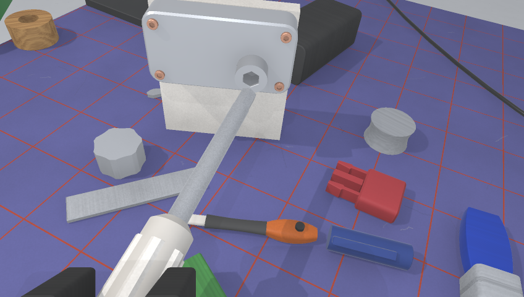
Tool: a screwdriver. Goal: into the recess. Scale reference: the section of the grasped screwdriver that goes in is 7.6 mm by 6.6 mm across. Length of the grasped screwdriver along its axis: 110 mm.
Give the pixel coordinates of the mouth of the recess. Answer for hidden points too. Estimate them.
(250, 79)

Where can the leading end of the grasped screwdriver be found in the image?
(249, 93)

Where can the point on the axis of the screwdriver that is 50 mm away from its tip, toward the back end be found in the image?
(199, 179)

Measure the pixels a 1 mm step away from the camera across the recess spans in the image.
1.8

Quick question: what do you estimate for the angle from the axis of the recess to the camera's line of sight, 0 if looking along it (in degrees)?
34 degrees

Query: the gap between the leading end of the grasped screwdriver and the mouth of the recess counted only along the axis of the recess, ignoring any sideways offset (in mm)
11 mm

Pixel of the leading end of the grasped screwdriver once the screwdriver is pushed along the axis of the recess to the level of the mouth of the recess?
(250, 80)

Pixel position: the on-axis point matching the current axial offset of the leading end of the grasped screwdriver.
(249, 92)

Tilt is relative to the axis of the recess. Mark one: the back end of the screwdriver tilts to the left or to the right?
left

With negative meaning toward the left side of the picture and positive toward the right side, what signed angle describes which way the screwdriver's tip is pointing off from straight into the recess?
+16°

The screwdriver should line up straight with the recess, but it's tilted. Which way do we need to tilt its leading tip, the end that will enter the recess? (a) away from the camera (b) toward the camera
a

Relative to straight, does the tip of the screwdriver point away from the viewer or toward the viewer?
toward

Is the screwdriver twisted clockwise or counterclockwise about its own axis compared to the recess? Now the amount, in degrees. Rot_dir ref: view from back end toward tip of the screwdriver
Clockwise, 12 degrees

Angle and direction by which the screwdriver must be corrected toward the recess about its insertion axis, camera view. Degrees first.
12° counterclockwise

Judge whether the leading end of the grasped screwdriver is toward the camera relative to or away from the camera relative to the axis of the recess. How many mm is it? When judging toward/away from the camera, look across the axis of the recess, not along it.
0 mm
